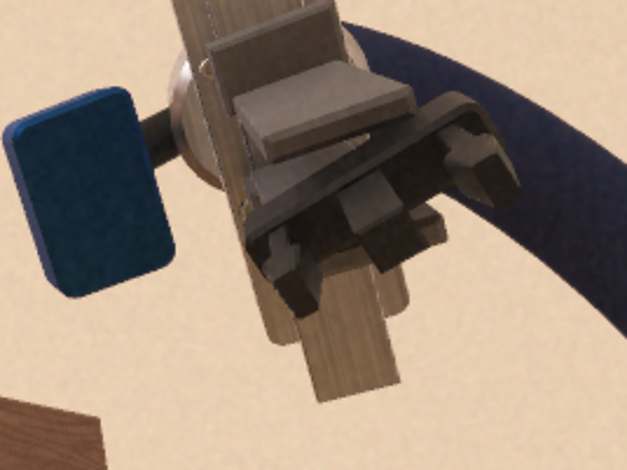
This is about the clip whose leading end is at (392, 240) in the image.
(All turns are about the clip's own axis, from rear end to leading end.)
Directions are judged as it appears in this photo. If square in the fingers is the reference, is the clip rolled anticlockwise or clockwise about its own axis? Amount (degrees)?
Anticlockwise, 16°

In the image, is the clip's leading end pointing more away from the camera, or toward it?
Toward

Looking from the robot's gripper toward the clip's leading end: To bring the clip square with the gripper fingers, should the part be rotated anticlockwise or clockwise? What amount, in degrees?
Anticlockwise, 16°

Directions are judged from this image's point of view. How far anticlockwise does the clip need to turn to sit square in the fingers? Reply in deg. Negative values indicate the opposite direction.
-16

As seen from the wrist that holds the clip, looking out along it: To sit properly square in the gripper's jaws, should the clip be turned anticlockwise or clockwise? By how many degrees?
Anticlockwise, 16°
